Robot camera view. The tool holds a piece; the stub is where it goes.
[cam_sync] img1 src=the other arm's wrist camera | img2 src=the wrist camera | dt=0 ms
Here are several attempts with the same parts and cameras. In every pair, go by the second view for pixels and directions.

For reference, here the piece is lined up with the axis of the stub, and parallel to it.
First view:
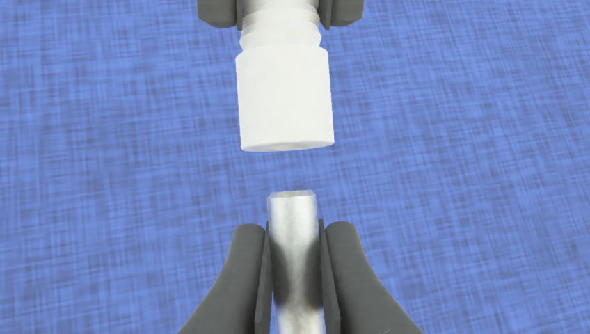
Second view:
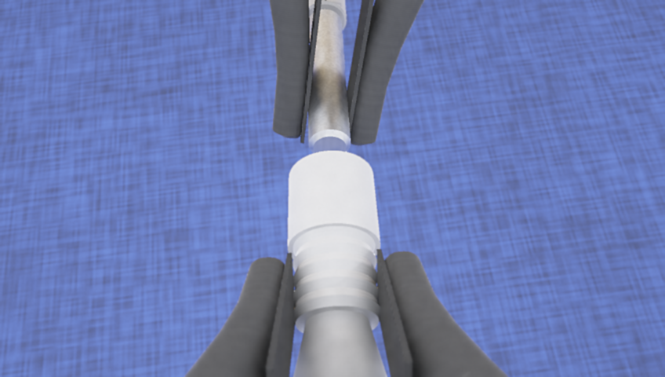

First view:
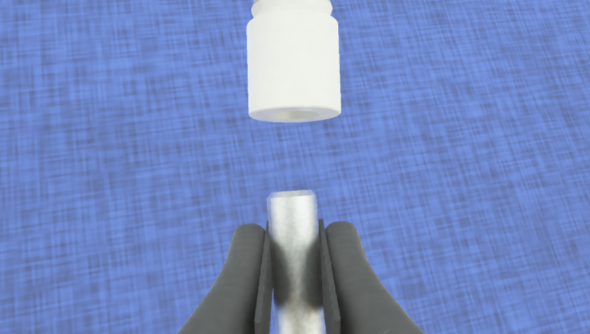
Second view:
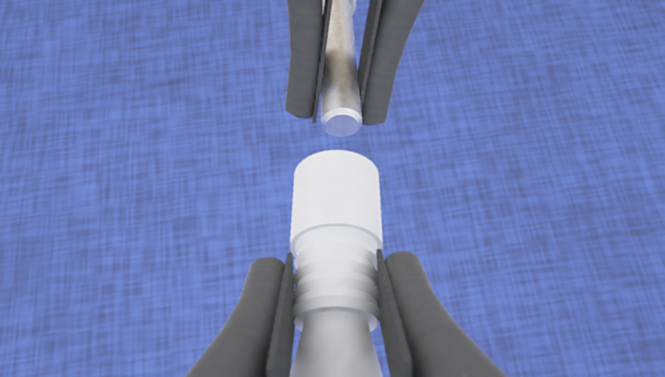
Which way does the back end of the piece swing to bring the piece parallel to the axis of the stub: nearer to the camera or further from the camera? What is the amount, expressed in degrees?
0.4° nearer

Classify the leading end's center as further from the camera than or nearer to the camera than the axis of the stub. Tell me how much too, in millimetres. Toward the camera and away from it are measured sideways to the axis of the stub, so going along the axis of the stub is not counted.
0 mm

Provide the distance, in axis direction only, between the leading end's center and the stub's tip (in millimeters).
17

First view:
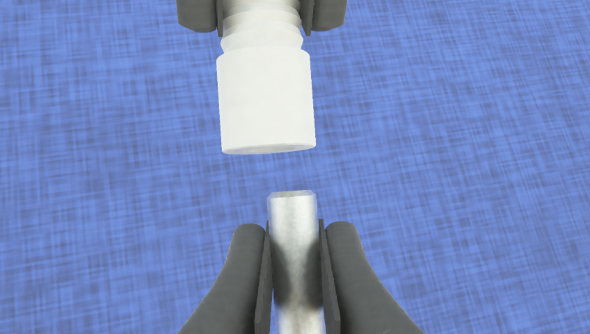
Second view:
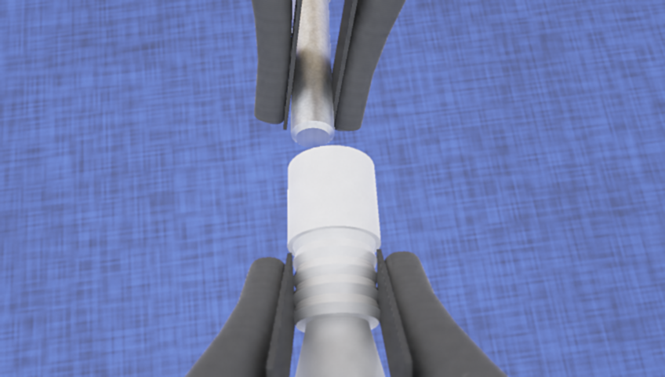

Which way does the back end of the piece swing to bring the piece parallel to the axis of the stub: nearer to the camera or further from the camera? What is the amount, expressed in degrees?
0.0°

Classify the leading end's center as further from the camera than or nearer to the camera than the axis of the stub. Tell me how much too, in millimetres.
0 mm

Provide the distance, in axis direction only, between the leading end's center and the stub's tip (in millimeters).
9

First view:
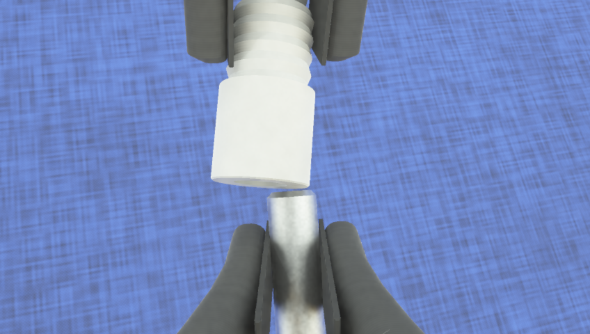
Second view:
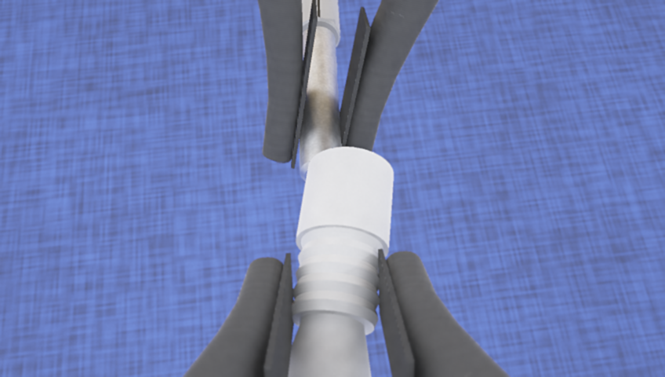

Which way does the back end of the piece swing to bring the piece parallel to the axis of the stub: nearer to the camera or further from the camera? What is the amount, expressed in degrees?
3.4° nearer

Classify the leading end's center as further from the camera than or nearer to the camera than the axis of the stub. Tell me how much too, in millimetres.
4 mm nearer

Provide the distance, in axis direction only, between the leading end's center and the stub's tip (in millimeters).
2

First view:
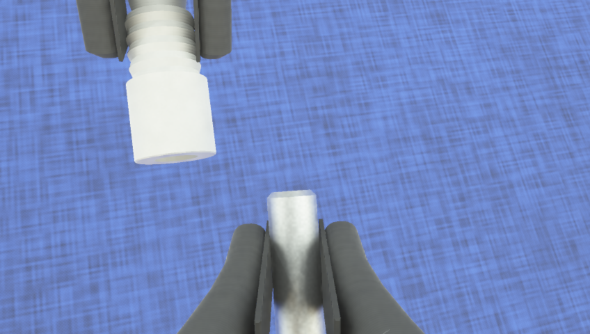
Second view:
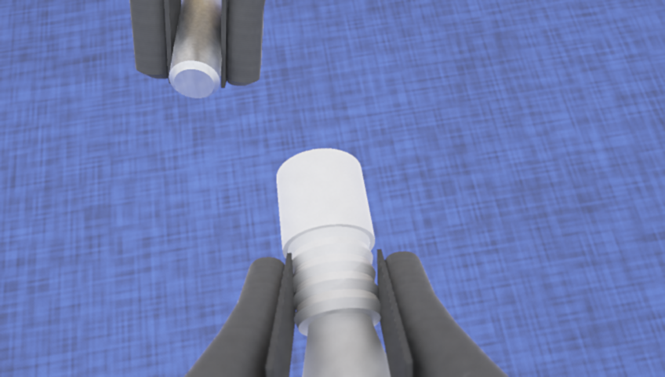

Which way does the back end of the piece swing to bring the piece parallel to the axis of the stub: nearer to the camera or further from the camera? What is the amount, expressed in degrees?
1.5° nearer

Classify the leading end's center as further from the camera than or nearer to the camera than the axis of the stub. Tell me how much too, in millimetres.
18 mm further

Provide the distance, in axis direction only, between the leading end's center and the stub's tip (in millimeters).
10

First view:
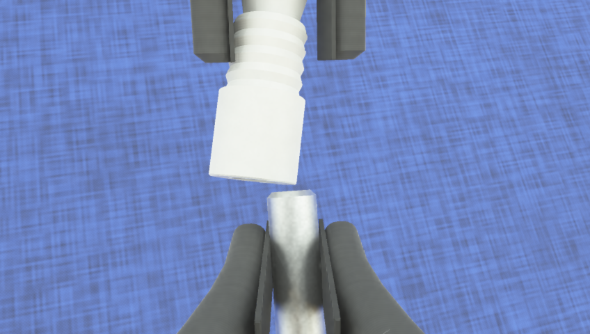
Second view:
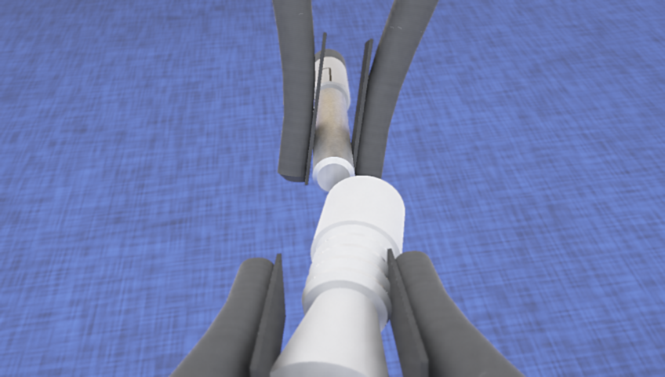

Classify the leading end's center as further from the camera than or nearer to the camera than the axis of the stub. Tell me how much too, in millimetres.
8 mm further

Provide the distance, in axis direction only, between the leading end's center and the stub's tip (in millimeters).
3
